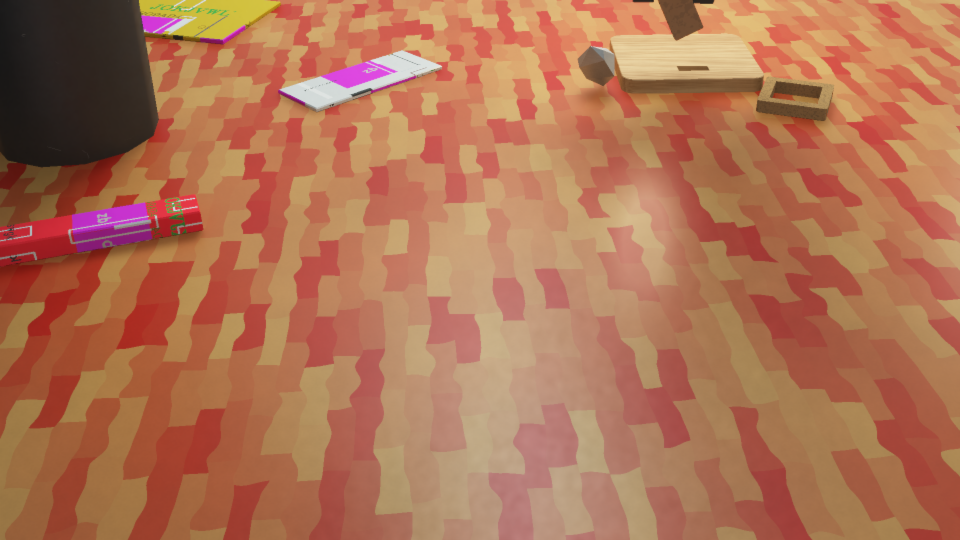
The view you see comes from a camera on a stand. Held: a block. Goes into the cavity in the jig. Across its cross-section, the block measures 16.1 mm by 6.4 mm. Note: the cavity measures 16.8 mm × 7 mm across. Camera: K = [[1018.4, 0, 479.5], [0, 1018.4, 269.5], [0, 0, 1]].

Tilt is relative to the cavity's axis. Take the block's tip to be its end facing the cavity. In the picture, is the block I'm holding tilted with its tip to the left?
No
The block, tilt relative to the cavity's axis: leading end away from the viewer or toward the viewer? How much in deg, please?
toward, 5°
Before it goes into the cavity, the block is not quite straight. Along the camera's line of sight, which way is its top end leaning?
Away from the camera
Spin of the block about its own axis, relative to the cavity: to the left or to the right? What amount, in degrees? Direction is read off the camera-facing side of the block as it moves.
0°
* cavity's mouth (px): [693, 68]
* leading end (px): [689, 33]
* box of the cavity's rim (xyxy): [676, 65, 709, 70]
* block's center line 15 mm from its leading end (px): [678, 8]
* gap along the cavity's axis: 19.2 mm
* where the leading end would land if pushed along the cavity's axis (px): [685, 67]
